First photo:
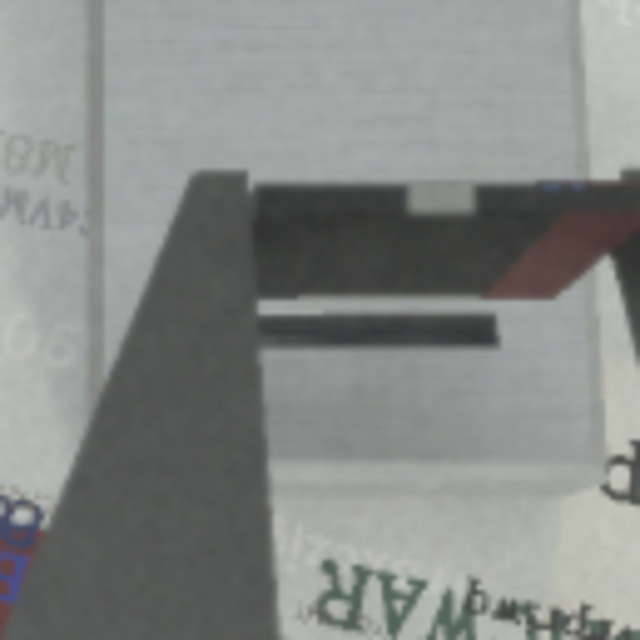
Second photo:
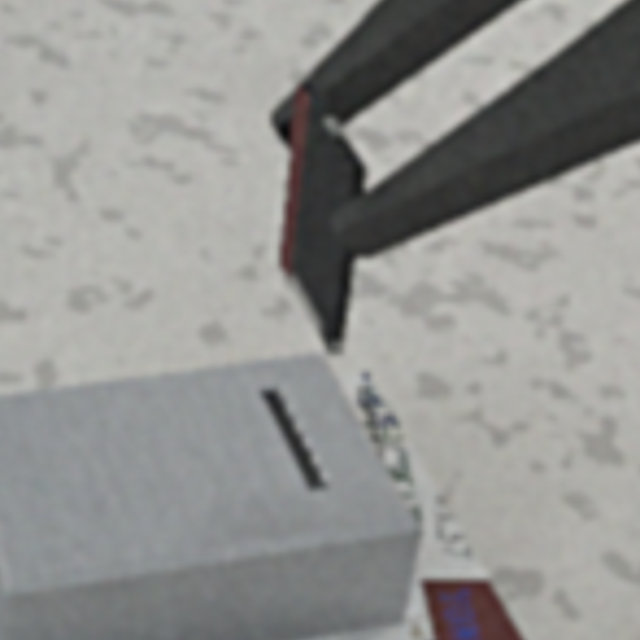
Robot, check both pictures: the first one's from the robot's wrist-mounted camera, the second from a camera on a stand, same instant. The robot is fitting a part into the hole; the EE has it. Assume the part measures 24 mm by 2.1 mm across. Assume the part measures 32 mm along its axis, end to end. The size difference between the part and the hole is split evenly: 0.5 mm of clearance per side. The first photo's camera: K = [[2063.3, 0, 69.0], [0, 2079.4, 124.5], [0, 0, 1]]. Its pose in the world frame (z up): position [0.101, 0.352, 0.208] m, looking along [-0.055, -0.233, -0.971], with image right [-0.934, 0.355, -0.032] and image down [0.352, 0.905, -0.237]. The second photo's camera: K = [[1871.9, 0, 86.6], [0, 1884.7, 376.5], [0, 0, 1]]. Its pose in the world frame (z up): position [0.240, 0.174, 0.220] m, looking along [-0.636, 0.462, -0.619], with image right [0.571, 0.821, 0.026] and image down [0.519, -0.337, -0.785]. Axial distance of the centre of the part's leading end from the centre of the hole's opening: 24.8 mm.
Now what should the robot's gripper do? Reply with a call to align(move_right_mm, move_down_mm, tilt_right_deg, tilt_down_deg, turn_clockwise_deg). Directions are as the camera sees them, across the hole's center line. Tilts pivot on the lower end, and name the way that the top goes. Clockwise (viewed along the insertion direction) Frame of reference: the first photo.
align(-0.4, -0.2, 0, 0, 0)
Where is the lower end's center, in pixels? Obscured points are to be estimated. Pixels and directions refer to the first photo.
[391, 286]
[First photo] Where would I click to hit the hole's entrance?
[353, 330]
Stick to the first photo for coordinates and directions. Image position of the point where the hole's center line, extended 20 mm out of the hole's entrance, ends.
[379, 294]
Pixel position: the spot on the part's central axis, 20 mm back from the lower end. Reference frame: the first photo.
[427, 236]
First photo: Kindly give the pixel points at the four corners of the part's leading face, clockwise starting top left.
[231, 273], [551, 272], [553, 300], [232, 301]
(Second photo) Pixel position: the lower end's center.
[309, 308]
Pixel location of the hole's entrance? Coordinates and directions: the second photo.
[293, 436]
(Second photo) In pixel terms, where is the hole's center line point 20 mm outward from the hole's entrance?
[305, 335]
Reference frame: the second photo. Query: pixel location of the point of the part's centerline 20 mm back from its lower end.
[322, 196]
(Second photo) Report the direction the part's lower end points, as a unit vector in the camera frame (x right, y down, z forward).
[-0.02, 0.78, 0.62]
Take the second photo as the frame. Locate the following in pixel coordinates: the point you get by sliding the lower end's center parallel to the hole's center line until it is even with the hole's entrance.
[294, 435]
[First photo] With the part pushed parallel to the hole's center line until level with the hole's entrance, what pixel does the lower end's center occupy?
[357, 333]
